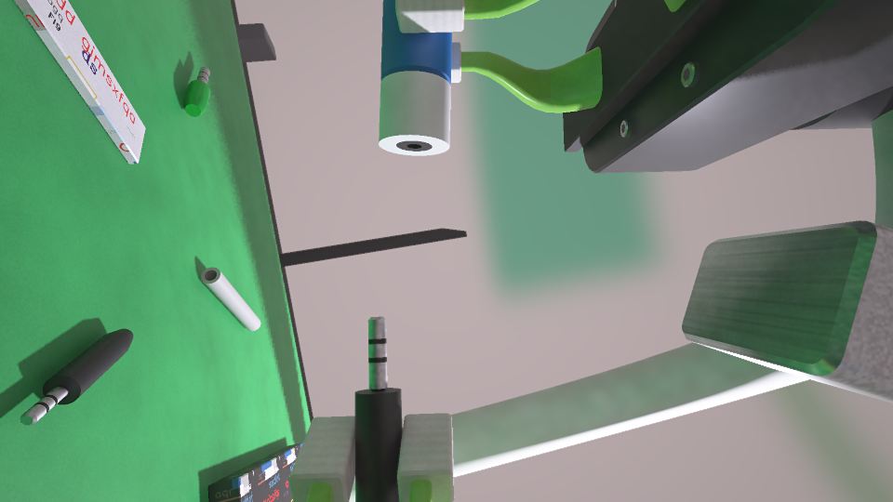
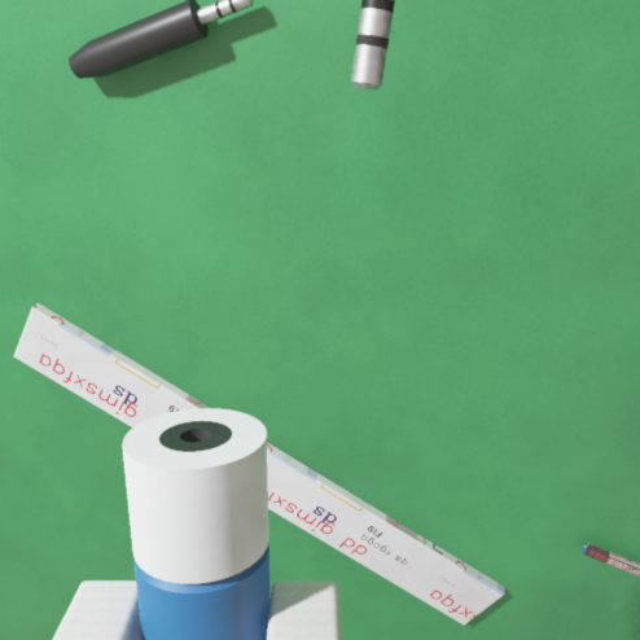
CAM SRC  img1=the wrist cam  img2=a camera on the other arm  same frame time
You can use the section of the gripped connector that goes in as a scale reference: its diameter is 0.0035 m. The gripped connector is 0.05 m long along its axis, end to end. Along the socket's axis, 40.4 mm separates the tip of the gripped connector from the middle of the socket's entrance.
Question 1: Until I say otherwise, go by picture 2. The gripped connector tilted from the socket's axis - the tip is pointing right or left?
Left

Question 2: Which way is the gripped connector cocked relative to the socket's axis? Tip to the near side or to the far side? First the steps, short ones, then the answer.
If it were straight, the gripped connector would be seen about 96° from end-on
It's seen about 92° from end-on
Its back end leans 96 - 92 = 4° to the near side, so its tip points to the far side
Answer: Far side

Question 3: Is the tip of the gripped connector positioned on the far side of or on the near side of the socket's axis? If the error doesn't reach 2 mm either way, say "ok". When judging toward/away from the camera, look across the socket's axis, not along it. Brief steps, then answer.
Picture 2: tip at (365, 88), socket at (195, 435)
Picture 1: tip at (377, 317), socket at (414, 146)
Let g be the gap along the axis, d the offset away from picture 2's camera, and s the offset to the right in picture 2
s ≈ 20.7 mm
In picture 2 it looks 36.8 mm out along the axis: 0.91 g + 0.41 d - 0.06 s = 36.8
In picture 1 it looks -6.4 mm across the axis (right is positive): -0.99 d - 0.15 s = -6.4
Solving: g = 40.3 mm, d = 3.3 mm
Answer: Far side

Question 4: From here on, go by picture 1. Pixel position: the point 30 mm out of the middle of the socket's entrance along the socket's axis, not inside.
(411, 266)

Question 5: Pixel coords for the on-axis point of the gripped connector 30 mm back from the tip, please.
(379, 480)

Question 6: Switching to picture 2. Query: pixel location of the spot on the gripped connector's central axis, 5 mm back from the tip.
(372, 39)

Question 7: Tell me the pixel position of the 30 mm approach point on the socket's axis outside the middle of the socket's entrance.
(180, 186)

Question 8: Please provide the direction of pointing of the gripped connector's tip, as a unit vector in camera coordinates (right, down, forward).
[-0.13, 0.93, 0.36]

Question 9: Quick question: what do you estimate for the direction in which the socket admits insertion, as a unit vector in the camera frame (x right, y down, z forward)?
[0.00, 0.96, 0.30]

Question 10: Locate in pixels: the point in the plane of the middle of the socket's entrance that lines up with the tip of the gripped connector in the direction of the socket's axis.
(357, 420)

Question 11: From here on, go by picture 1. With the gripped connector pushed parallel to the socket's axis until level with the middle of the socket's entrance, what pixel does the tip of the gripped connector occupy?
(383, 116)

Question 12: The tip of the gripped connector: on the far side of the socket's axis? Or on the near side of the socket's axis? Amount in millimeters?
Near side, 19.7 mm

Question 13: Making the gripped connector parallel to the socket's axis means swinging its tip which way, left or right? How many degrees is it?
Right, 3°

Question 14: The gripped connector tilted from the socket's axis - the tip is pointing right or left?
Left
